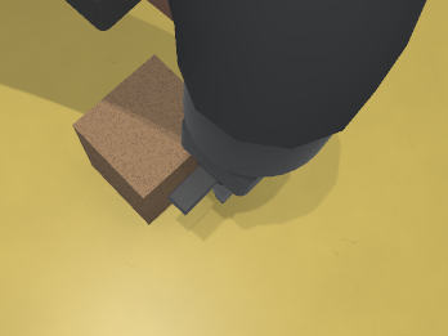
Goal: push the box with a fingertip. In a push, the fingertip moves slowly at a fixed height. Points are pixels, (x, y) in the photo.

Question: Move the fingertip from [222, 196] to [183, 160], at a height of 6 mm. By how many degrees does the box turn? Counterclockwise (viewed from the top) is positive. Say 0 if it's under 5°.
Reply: 9
